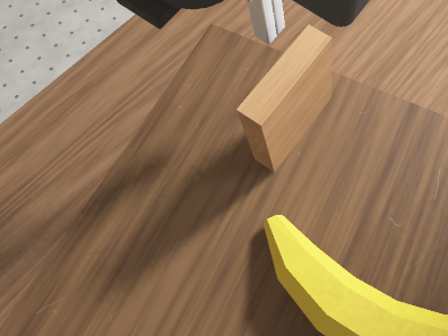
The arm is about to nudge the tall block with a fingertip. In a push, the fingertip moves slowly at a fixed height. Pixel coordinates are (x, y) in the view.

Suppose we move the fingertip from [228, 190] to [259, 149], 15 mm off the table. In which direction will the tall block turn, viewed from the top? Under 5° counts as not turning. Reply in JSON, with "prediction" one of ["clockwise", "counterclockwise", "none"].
{"prediction": "none"}
